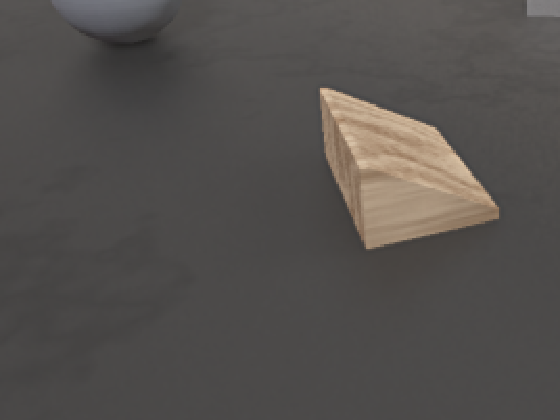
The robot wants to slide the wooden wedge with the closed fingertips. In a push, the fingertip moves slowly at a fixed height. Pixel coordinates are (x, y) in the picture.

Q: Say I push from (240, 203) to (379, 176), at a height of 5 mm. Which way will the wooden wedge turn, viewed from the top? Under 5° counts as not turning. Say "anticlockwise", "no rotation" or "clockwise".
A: no rotation
